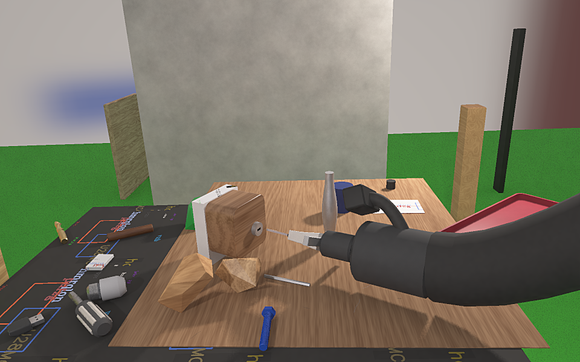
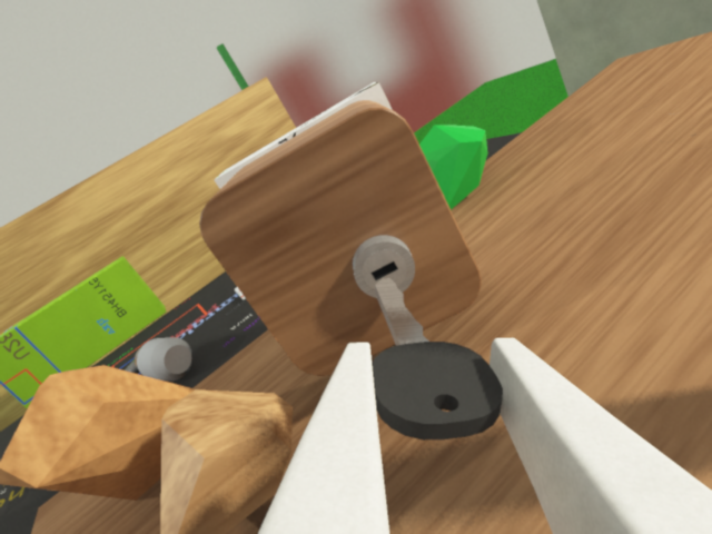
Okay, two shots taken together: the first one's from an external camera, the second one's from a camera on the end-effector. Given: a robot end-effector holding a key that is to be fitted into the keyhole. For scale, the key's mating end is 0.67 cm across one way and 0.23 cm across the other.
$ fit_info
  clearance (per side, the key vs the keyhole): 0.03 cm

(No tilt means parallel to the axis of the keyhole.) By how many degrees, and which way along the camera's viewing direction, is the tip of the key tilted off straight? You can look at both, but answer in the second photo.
3° toward the camera
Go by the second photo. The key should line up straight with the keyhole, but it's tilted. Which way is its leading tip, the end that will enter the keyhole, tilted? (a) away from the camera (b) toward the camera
b
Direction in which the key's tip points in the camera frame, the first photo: [-0.90, -0.18, 0.40]
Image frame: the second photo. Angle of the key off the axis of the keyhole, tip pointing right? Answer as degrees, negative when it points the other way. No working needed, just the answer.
-5
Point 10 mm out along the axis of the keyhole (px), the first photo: [265, 230]
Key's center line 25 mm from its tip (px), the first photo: [285, 234]
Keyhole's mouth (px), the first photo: [259, 229]
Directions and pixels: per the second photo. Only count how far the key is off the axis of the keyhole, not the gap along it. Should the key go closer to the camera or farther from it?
Farther
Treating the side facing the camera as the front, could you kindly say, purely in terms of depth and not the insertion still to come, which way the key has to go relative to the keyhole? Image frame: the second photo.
Toward the back
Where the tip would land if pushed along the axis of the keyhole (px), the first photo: [258, 227]
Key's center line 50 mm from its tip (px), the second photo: [451, 423]
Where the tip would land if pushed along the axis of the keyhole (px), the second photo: [381, 264]
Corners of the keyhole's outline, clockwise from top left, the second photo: [370, 272], [393, 260], [398, 269], [375, 281]
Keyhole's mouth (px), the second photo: [384, 270]
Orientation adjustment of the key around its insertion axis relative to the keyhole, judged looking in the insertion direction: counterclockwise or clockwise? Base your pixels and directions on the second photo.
counterclockwise
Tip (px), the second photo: [385, 282]
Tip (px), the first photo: [267, 229]
